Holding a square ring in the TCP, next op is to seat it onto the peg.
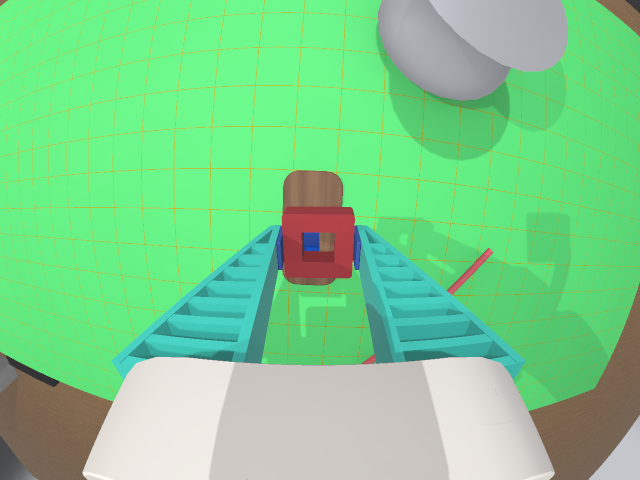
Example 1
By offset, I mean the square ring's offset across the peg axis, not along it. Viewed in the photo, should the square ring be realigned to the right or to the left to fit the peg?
Left
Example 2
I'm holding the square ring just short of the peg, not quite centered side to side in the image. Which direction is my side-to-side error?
Rightward.
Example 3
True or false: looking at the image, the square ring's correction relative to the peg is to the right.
False
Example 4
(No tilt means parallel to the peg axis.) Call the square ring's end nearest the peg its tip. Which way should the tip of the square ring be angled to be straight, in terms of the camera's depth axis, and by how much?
Away from the camera, 9°
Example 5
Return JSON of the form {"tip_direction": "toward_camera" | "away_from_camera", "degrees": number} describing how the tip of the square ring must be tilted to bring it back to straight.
{"tip_direction": "away_from_camera", "degrees": 9}
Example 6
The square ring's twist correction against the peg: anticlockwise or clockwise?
The twist correction is clockwise.
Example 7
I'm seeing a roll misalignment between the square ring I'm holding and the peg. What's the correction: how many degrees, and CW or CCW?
3° CW
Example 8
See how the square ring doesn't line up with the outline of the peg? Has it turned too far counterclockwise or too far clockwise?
counterclockwise
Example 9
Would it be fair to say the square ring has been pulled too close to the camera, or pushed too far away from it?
pulled
